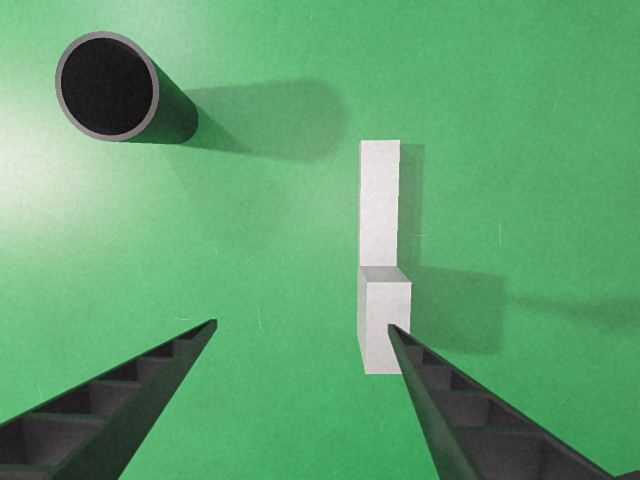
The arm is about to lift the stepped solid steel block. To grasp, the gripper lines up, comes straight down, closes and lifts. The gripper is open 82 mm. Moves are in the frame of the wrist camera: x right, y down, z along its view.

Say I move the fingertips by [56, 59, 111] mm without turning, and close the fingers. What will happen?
The fingers miss it, and close on air.

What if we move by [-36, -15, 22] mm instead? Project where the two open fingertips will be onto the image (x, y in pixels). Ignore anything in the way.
[164, 286] and [313, 290]

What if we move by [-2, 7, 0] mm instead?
[213, 338] and [383, 343]

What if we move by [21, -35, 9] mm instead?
[264, 250] and [425, 254]

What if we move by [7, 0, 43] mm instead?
[250, 306] and [385, 309]
